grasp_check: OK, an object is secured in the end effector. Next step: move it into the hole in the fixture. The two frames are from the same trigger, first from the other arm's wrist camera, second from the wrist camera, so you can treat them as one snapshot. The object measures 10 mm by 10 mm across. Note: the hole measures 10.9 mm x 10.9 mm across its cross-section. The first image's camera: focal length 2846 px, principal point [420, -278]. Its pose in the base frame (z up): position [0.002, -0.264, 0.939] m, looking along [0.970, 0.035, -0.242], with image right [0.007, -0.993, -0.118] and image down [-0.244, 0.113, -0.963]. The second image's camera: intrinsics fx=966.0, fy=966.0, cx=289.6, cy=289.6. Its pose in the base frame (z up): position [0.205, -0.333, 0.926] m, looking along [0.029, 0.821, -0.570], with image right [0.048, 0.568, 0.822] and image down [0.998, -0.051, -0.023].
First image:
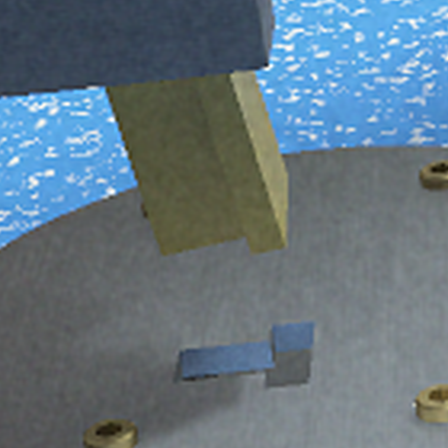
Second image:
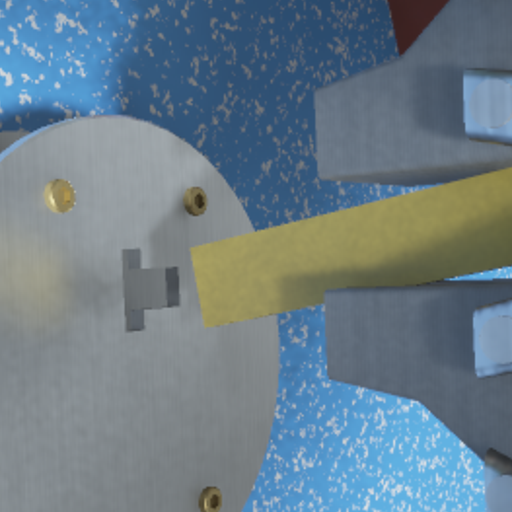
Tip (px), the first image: [225, 225]
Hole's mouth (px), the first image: [244, 358]
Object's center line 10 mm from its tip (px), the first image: [190, 118]
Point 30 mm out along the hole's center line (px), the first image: [191, 2]
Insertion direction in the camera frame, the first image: [0.12, 0.96, 0.24]
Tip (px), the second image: [218, 286]
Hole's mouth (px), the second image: [152, 288]
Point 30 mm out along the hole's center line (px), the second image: [342, 282]
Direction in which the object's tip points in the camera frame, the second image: [-0.87, 0.19, 0.46]
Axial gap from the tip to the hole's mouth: 11.4 mm
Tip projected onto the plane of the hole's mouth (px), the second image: [152, 288]
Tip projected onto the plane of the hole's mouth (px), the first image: [244, 358]
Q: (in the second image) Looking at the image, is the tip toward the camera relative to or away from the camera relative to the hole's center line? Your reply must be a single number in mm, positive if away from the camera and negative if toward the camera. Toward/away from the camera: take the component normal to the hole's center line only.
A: -0.1
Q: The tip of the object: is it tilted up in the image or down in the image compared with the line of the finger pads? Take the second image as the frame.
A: Down
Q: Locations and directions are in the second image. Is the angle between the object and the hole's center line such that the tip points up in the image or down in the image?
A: Down
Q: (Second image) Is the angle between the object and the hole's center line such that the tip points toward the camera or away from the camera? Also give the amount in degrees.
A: Toward, 7 degrees
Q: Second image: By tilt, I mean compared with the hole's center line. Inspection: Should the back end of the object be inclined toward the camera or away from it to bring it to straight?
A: The back end should be inclined 7° toward the camera.
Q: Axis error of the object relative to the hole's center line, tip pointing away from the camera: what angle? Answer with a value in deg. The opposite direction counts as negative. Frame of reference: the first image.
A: 8
